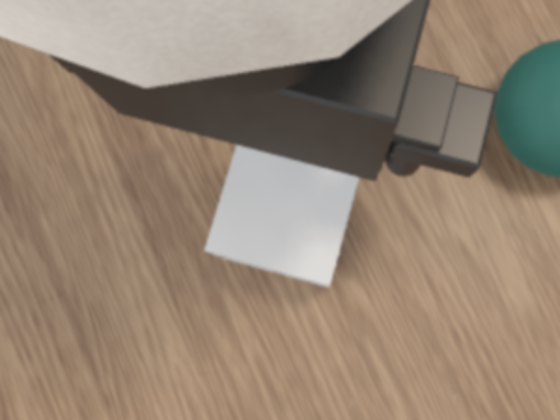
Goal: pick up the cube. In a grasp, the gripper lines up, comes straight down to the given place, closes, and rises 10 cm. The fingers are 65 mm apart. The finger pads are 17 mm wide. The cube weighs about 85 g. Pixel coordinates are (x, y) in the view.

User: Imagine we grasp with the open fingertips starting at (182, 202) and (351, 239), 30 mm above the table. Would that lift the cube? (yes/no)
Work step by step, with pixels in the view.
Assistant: Way in: clear.
The fingers overlap it by 15 mm from their tips.
Width at the pads: 45 mm
Once gripped, the pads press on it head-on.
Weight: about 85 g
Center of mass: (288, 213), 5 mm horizontally from the middle of where it's gripped
The pads can hold that.
Answer: yes
